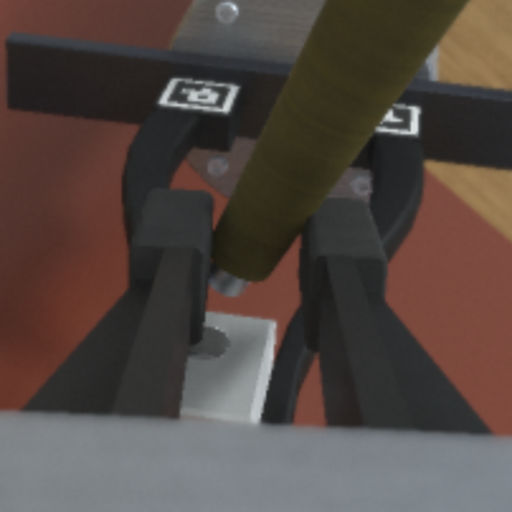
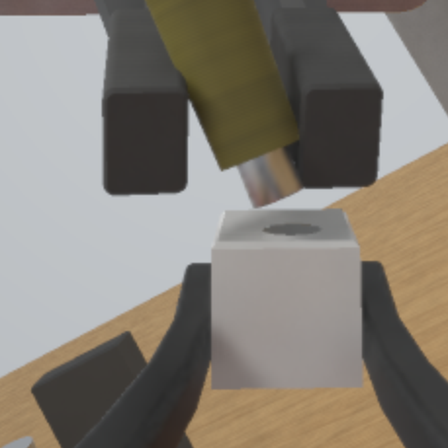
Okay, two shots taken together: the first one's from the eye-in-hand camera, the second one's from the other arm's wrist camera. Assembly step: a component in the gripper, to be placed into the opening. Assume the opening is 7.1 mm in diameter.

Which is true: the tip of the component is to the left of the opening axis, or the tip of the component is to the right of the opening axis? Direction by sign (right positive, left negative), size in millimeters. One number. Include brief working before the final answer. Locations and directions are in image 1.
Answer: Tip at (225, 280), opening at (203, 342)
Gap along the axis ≈ 5.0 mm
Pushed straight in, it lands at (224, 307)
Its miss has a component of 19.4 px right
Scale that way ≈ 6.97 px/mm
Offset = 19.4 / 6.97 = 2.8 mm
So: 2.8
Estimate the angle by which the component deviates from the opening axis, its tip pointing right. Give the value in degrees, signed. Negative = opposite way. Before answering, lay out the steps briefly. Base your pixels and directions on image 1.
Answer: Tip at (225, 280)
30 mm back along its center line: (314, 132)
If it were straight, that would be at (234, 99)
The difference has a component of 80.4 px right
At about 7.7 px/mm, that's 80.4 / 7.7 = 10.4 mm
Its back end leans asin(10.4 / 30) = 20° that way, so its tip points left
So: -20
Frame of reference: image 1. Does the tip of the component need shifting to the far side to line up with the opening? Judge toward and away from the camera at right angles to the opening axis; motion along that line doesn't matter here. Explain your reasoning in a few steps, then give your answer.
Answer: Image 1: tip at (225, 280), opening at (203, 342)
Image 2: tip at (278, 198), opening at (291, 229)
Let g be the gap along the axis, d the offset away from image 1's camera, and s the offset to the right in image 1
s ≈ 2.8 mm
In image 1 it looks 8.9 mm out along the axis: 0.76 g + 0.66 d - 0.01 s = 8.9
In image 2 it looks 3.3 mm out along the axis: 0.98 g - 0.19 d - 0.03 s = 3.3
Solving: g = 5.0 mm, d = 7.8 mm
So: no
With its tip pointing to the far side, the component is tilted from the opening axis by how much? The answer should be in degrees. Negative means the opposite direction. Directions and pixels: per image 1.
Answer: 8
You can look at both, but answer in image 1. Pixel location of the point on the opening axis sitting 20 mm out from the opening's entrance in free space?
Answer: (207, 227)
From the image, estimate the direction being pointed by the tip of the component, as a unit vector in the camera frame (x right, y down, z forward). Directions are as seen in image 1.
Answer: [-0.40, 0.68, 0.62]
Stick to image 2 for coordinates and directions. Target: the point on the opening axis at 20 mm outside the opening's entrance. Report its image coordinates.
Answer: (289, 63)
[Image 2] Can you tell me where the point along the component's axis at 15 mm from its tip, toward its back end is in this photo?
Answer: (230, 75)
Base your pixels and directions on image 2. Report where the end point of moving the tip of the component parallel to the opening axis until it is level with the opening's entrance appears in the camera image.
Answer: (279, 243)
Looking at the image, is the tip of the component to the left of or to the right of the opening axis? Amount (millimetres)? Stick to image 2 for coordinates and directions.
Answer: 1.5 mm left
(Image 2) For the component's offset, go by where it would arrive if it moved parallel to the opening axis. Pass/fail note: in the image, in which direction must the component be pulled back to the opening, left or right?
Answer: Right
